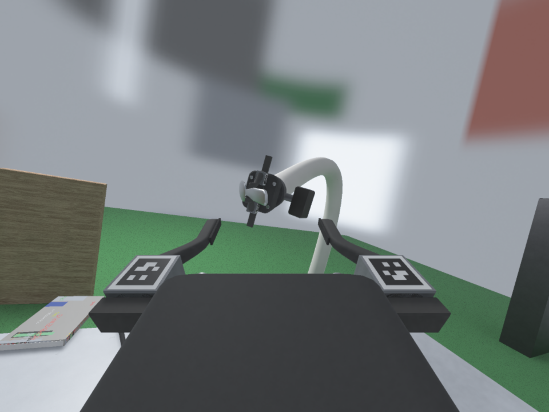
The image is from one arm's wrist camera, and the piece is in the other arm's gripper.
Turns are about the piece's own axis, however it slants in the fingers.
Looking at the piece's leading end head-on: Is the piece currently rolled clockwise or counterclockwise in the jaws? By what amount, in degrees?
17 degrees counterclockwise

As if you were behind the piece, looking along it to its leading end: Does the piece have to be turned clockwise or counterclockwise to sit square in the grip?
Counterclockwise

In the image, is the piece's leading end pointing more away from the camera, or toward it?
Toward

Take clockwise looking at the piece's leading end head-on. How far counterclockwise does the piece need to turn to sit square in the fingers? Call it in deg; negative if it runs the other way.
-17

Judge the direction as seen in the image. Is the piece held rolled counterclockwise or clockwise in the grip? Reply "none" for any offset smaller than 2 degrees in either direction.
Counterclockwise
